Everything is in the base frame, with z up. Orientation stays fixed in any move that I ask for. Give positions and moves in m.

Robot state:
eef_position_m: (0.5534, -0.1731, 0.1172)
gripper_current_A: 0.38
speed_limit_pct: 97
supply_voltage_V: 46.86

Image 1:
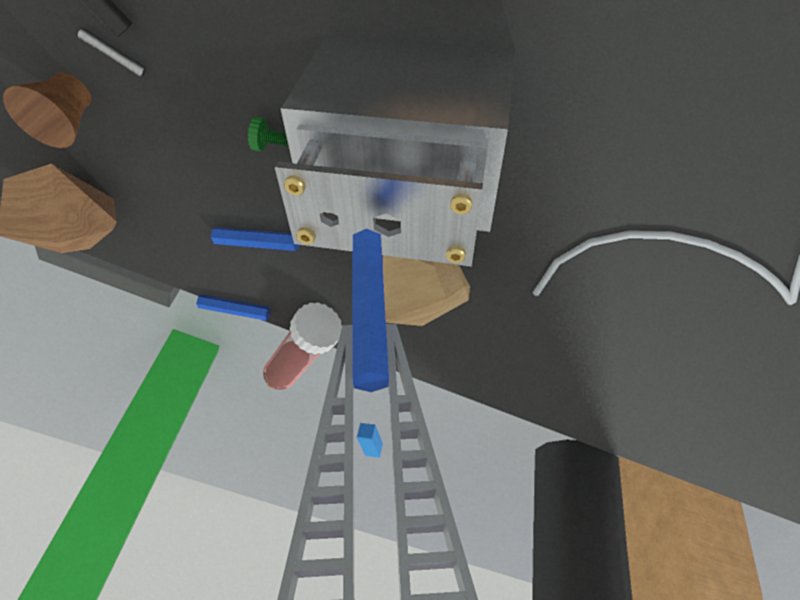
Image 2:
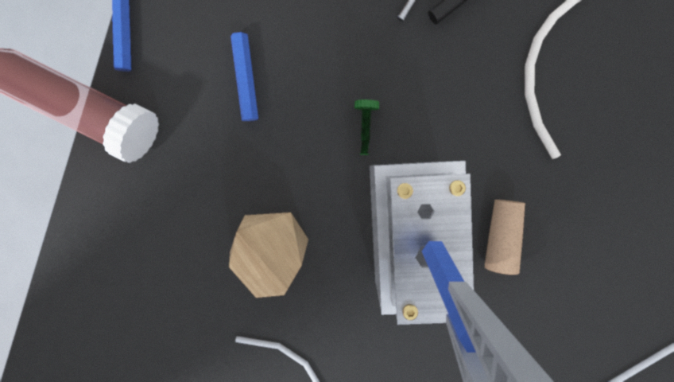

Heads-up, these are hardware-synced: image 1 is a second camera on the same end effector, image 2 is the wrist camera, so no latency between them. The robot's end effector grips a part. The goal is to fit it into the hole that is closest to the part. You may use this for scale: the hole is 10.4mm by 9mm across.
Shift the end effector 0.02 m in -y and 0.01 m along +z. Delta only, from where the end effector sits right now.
(0.0000, -0.0200, 0.0100)
